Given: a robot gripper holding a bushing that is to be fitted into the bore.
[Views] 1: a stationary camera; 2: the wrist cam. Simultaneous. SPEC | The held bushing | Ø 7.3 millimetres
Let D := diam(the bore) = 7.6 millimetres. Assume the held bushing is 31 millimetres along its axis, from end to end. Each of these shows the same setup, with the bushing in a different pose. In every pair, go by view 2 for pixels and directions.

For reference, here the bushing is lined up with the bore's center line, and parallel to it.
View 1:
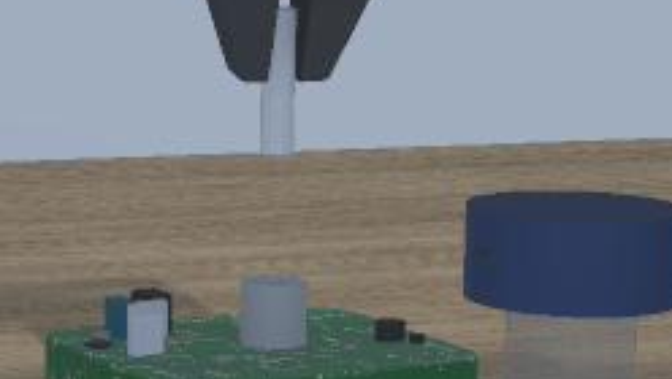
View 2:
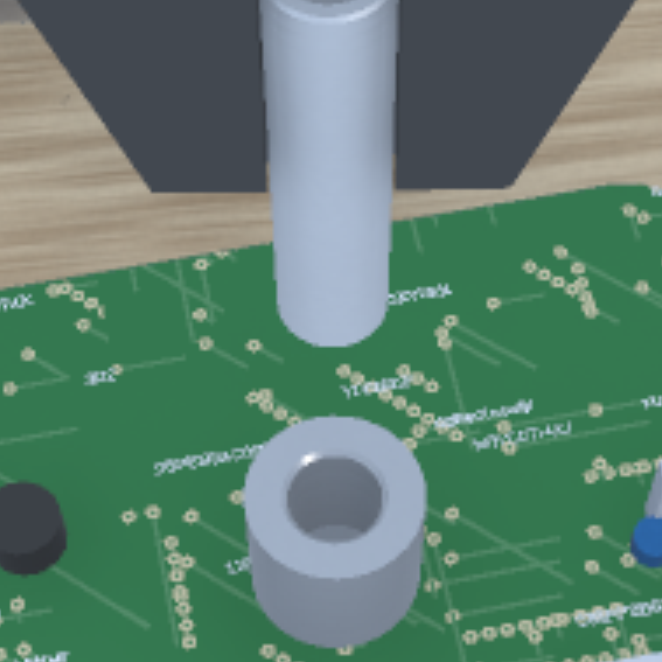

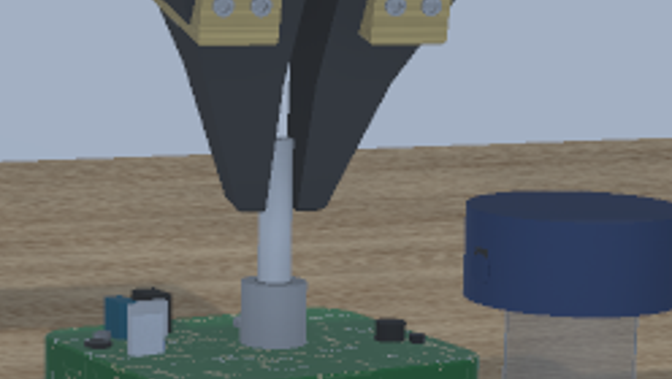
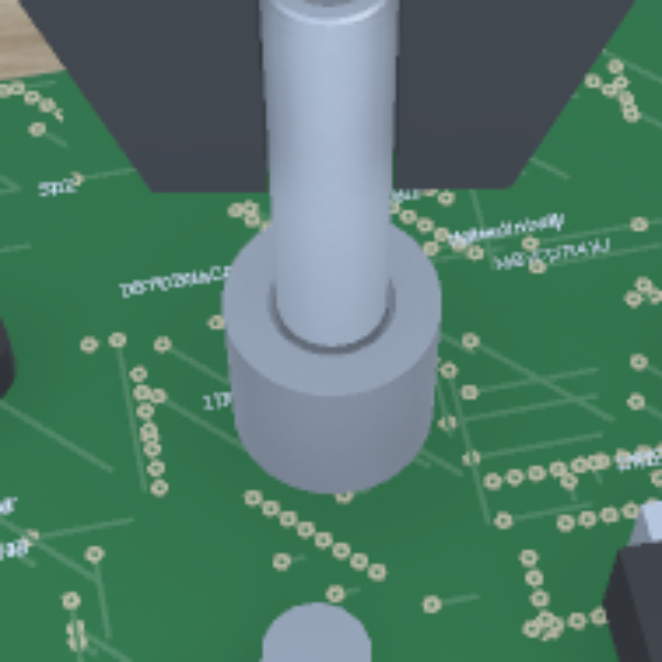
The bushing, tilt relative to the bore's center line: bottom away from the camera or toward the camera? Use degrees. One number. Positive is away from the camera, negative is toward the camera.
0
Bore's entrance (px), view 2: (332, 300)
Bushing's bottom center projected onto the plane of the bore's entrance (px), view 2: (332, 299)
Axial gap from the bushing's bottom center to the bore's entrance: 0.2 mm
